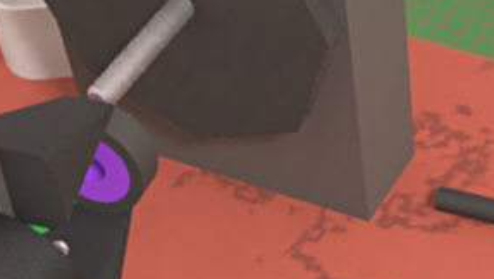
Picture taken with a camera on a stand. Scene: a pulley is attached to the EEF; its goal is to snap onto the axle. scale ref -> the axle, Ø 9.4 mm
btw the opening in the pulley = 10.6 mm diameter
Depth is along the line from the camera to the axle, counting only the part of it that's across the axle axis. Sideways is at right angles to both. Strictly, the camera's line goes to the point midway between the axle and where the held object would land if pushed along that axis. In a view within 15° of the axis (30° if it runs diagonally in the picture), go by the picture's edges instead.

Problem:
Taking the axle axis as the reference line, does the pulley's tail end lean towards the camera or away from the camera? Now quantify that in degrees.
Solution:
towards, 9°
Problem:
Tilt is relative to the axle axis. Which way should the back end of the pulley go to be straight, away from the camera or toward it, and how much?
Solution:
Away from the camera, 9 degrees.
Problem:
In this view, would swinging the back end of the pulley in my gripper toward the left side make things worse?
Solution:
No
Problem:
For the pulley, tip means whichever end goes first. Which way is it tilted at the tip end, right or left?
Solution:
left
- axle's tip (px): (97, 101)
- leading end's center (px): (108, 144)
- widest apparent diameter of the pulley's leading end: 115 px
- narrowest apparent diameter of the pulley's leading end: 75 px
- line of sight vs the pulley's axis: 48°
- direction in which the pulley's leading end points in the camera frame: [0.30, -0.71, 0.64]
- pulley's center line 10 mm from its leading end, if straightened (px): (91, 163)
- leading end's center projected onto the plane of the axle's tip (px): (124, 125)
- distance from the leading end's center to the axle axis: 12 mm
